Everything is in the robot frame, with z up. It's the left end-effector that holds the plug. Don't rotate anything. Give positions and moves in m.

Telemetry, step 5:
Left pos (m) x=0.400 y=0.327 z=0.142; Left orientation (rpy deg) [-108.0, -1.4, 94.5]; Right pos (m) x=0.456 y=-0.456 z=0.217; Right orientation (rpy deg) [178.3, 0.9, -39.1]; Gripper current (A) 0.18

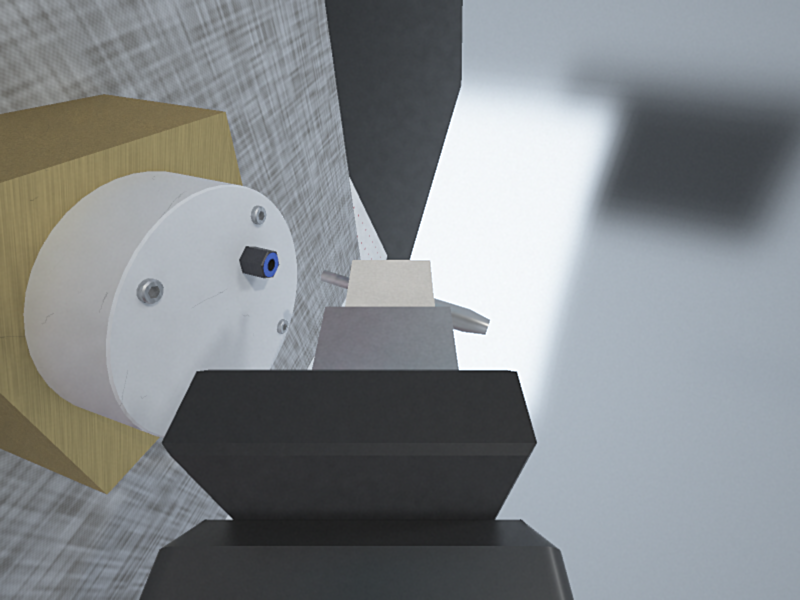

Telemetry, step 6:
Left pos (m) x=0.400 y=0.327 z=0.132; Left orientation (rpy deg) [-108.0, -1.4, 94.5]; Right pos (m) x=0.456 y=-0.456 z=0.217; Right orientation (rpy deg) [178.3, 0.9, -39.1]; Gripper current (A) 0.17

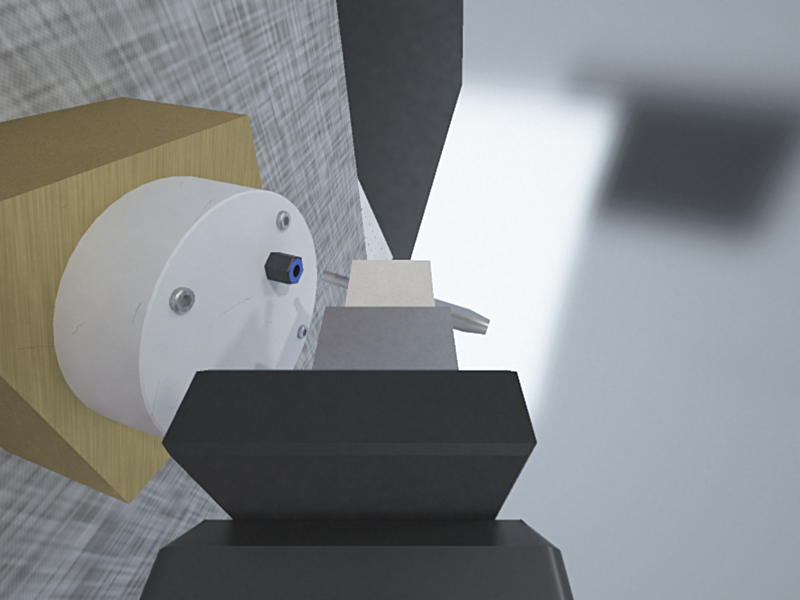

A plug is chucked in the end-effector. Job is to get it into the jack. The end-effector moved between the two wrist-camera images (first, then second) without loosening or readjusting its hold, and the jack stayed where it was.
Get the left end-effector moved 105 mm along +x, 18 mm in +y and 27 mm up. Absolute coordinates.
x=0.505 y=0.345 z=0.159
